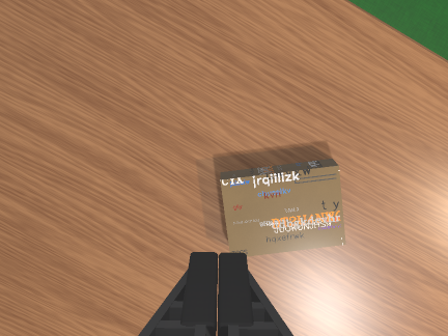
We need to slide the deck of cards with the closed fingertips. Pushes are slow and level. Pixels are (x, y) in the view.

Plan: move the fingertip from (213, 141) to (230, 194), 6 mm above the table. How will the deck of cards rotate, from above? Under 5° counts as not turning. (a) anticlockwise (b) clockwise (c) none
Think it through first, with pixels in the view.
In the view, it goes mostly down.
The center of mass is at (282, 207).
The push's line passes left of the center of mass.
Pushing down, left of the center of mass, turns it counterclockwise.
Answer: a
